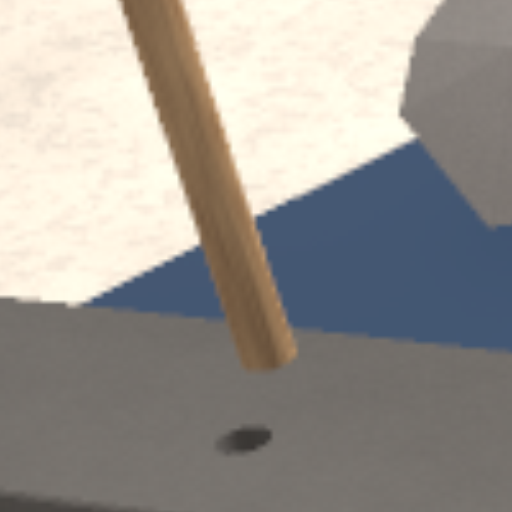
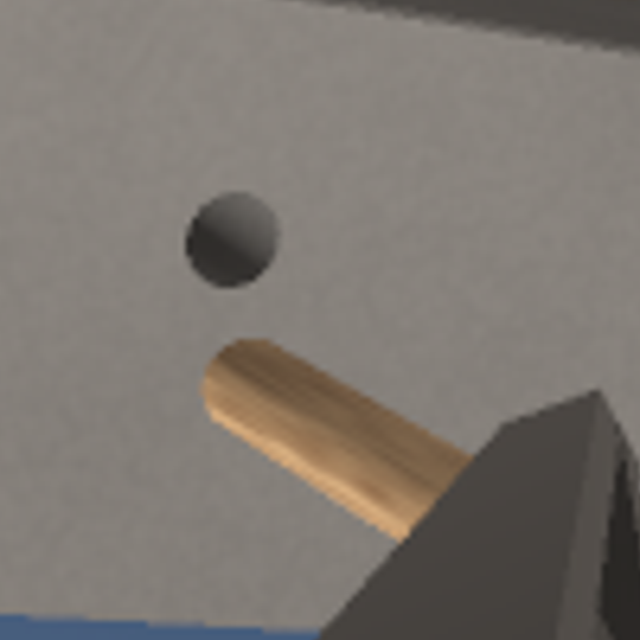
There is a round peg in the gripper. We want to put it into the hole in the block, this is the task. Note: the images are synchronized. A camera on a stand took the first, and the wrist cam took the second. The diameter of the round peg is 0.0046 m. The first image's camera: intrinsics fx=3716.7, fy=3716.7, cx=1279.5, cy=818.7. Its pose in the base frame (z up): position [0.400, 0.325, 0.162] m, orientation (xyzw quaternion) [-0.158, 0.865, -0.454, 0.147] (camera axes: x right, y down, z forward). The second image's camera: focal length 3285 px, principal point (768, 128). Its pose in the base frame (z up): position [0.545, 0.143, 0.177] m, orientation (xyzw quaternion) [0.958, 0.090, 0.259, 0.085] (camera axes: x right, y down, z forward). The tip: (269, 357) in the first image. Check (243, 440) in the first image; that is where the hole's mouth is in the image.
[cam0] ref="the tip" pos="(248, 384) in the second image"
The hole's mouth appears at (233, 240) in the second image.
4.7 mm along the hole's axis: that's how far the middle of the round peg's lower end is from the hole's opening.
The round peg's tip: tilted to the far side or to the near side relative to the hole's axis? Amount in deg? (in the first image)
Far side, 3.3°
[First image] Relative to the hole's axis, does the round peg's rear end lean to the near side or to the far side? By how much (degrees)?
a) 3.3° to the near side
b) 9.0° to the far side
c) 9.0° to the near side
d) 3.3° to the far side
a
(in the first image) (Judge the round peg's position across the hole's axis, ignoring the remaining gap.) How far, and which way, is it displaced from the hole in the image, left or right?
3.9 mm right
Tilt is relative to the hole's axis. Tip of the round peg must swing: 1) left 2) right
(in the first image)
1
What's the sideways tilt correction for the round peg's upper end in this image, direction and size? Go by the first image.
Right, 2.1°
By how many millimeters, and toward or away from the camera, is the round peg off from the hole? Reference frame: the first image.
4.5 mm away from the camera.
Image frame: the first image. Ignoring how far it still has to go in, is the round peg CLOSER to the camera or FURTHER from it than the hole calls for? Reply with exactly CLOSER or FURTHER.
FURTHER
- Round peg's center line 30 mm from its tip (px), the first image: (160, 30)
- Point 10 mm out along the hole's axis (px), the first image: (211, 332)
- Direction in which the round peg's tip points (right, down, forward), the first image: [0.12, 0.79, 0.60]
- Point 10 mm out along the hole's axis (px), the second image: (307, 291)
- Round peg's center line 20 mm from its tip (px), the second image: (410, 483)
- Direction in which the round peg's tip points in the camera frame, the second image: [-0.48, -0.14, 0.86]
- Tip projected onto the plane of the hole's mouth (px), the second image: (215, 358)
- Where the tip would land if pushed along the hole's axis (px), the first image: (283, 407)
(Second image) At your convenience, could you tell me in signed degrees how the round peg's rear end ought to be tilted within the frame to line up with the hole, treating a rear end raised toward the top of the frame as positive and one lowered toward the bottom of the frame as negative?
-3.9°
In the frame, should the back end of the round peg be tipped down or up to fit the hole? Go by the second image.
down
